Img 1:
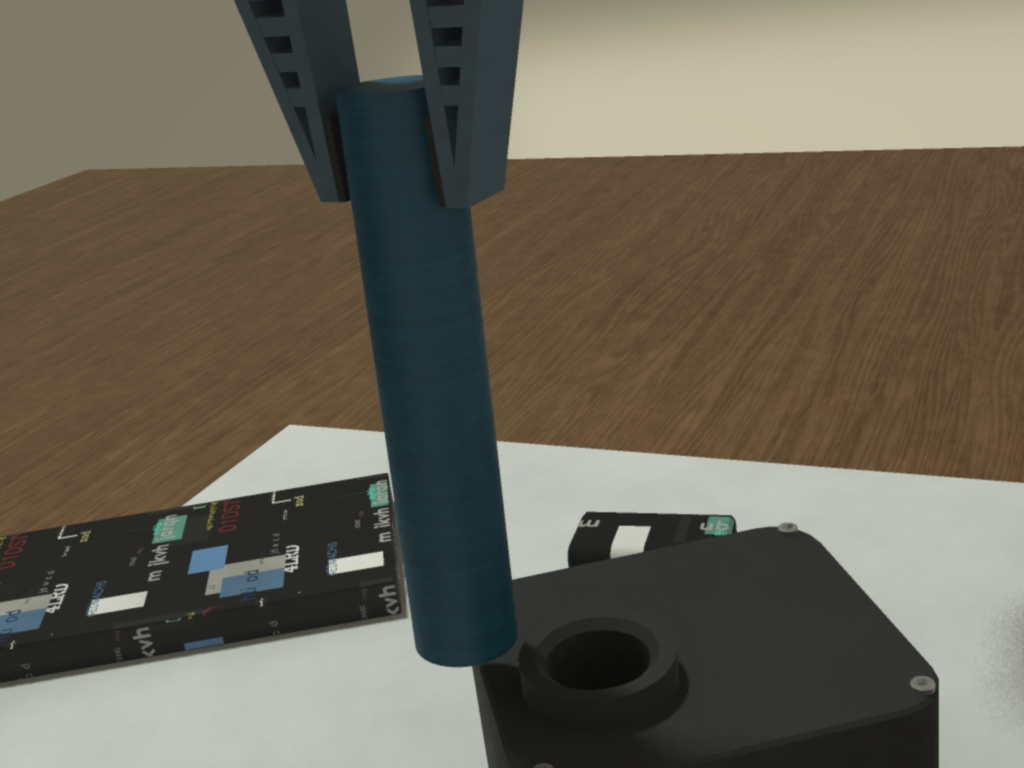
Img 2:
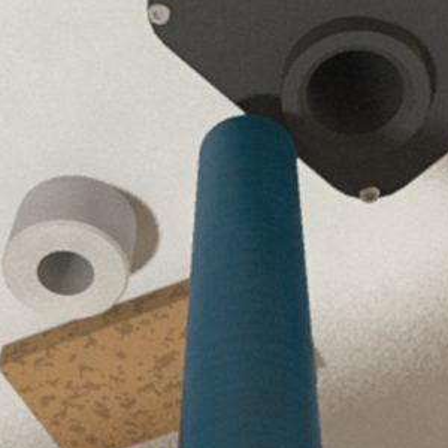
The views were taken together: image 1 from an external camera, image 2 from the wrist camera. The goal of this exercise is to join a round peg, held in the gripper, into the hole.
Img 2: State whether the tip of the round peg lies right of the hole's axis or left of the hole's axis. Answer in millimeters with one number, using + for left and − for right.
25
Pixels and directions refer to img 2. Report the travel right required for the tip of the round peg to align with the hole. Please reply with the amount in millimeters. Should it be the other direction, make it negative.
25
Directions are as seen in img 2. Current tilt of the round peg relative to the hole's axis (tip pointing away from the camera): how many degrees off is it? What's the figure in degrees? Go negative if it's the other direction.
2
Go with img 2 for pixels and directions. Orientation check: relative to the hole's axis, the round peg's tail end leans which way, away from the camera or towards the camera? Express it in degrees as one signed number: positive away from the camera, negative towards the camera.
-2
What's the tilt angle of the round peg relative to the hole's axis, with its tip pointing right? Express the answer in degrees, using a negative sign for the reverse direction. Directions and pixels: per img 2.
0
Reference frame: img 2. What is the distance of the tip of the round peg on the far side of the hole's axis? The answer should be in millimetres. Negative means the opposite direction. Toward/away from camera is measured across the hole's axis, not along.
10
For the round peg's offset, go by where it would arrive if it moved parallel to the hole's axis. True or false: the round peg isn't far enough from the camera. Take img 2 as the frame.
False
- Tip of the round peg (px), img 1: (466, 638)
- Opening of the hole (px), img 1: (597, 651)
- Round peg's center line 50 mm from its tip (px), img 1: (437, 413)
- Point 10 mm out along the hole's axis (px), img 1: (592, 610)
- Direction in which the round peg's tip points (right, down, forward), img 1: [0.10, 0.93, 0.35]
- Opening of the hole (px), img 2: (356, 98)
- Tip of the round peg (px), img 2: (247, 157)
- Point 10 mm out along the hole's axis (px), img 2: (360, 121)
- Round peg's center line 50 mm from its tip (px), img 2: (248, 302)
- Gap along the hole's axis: 5 mm
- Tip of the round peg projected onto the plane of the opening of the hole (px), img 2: (247, 146)
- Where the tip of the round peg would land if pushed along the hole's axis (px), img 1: (469, 656)
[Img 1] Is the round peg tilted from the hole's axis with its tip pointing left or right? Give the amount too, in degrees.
Left, 2 degrees
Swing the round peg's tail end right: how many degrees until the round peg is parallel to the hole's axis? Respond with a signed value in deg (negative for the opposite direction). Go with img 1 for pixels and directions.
-2
